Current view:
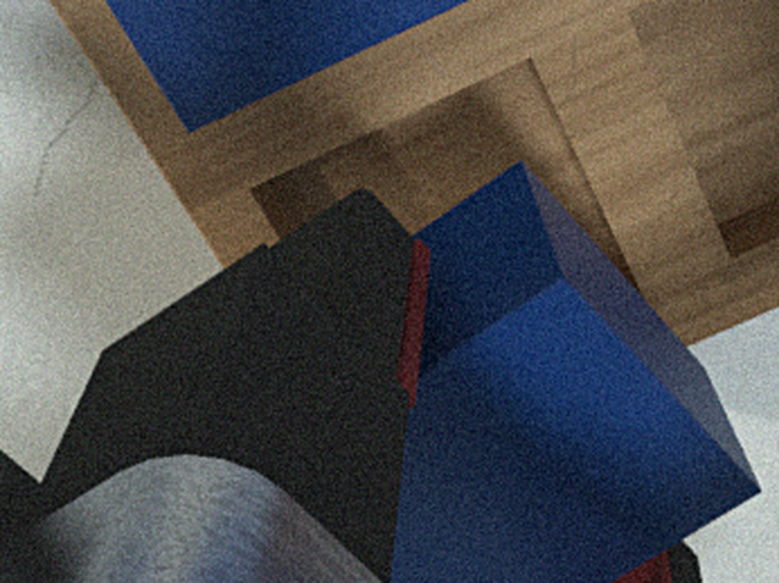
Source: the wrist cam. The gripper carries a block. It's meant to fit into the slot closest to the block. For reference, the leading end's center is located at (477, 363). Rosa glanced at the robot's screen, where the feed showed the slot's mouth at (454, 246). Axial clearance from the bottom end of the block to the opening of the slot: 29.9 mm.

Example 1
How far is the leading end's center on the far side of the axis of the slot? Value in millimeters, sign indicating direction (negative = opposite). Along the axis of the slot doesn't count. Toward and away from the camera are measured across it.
0
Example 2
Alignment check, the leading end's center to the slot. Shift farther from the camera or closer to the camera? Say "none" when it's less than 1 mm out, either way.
none
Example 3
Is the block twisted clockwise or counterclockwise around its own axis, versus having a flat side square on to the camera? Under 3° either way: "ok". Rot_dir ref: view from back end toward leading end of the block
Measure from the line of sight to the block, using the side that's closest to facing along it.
counterclockwise
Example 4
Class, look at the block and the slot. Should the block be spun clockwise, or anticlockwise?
clockwise
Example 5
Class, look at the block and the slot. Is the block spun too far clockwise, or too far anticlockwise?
anticlockwise
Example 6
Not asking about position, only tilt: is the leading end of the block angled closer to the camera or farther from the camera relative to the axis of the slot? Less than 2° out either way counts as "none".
closer
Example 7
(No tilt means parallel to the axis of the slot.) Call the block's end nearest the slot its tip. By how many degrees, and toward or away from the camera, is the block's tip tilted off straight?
8 degrees, toward the camera.
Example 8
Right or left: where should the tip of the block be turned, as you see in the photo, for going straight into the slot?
right
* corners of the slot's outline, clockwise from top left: (248, 189), (530, 56), (643, 298), (387, 412)
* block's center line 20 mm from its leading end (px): (508, 484)
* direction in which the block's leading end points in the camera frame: [-0.17, -0.55, 0.82]
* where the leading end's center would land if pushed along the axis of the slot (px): (455, 246)
